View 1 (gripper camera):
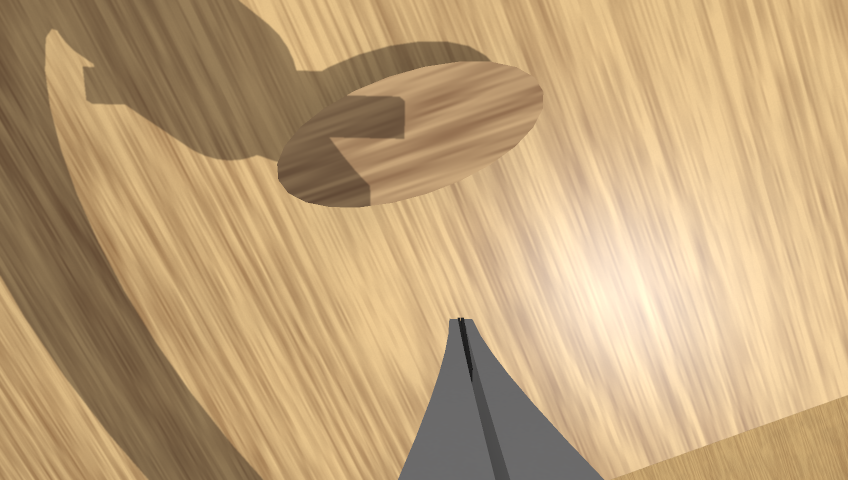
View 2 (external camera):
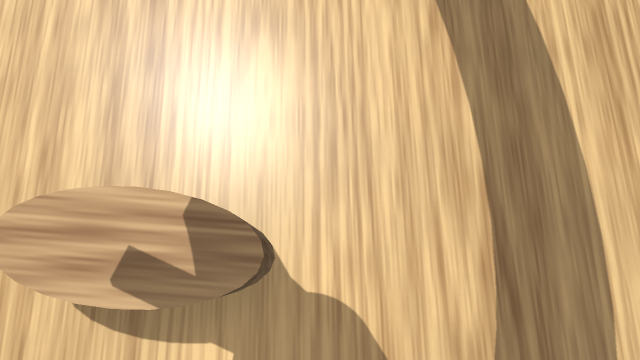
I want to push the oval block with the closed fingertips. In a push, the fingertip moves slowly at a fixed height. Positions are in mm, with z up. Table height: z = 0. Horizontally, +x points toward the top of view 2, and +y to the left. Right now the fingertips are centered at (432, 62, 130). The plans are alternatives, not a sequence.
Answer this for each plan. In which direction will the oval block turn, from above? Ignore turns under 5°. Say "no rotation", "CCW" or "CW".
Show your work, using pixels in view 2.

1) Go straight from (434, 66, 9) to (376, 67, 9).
Center of mass: (145, 247)
Path: (170, 132) to (158, 232)
The line of the push goes through the center of mass.
That leaves almost no lever to turn it.
Answer: no rotation

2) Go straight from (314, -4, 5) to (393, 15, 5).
Center of mass: (145, 247)
Path: (288, 354) to (256, 203)
Looking along the push, its line passes 57 mm right of the center of mass.
Pushing on the right turns it counterclockwise.
Answer: CCW

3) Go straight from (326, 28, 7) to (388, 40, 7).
Center of mass: (145, 247)
Path: (226, 331) to (211, 212)
Looking along the push, its line passes 31 mm right of the center of mass.
Pushing on the right turns it counterclockwise.
Answer: CCW

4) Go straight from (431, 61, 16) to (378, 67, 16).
Center of mass: (145, 247)
Path: (173, 133) to (153, 228)
Looking along the push, its line passes 1 mm right of the center of mass.
That leaves almost no lever to turn it.
Answer: no rotation
